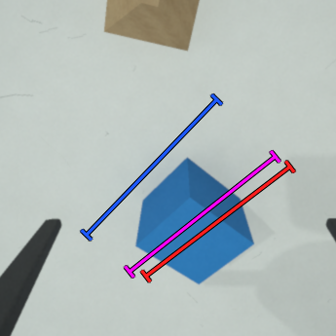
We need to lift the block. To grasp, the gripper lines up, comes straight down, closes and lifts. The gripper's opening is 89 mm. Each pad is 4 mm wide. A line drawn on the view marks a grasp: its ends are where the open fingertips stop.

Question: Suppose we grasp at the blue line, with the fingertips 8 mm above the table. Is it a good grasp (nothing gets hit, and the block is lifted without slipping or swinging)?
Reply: No.
